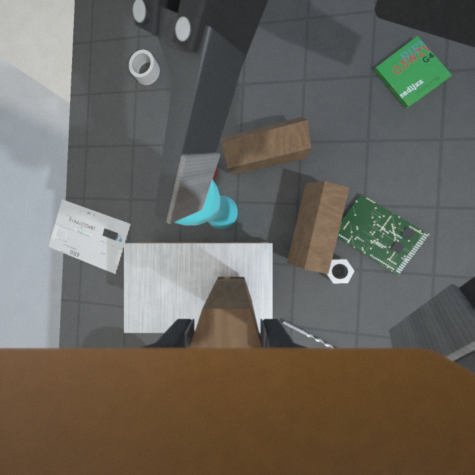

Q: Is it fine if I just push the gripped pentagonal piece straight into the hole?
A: Yes. It's lined up and straight, so slide it straight in.
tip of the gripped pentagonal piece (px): [230, 297]
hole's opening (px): [231, 295]
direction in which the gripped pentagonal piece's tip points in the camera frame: [0.00, 0.00, 1.00]

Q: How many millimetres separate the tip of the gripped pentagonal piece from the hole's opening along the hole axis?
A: Can't tell exactly at this size: about 0 to 9 mm. A closer look would help.
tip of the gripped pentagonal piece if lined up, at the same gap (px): [230, 297]
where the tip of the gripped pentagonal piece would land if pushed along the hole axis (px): [231, 295]
